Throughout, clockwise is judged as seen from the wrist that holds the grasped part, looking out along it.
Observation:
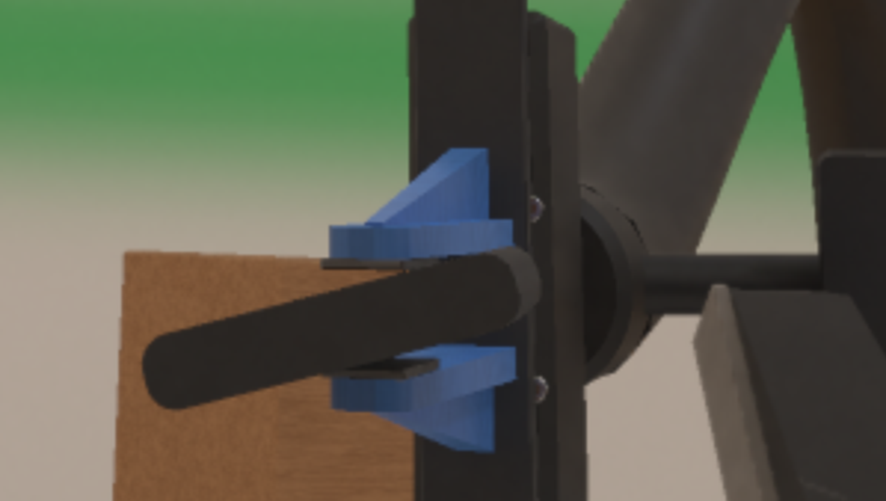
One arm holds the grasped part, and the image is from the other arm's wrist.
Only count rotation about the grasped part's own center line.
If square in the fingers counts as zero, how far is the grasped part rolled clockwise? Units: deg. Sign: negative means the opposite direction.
15

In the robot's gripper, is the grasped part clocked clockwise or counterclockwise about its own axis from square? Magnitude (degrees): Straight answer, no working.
clockwise, 15°
